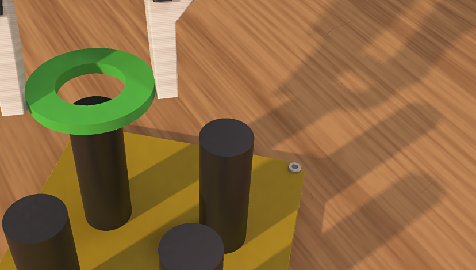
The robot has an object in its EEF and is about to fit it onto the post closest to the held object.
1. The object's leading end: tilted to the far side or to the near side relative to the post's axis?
Near side
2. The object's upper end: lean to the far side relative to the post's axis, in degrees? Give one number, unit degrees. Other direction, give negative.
3
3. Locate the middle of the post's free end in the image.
(93, 113)
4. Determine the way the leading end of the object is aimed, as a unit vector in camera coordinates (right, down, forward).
[-0.03, 0.75, 0.66]
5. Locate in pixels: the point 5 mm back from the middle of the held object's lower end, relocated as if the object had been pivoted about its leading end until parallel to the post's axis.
(90, 83)
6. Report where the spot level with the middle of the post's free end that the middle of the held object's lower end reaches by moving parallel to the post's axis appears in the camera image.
(94, 112)
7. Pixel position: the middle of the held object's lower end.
(92, 93)
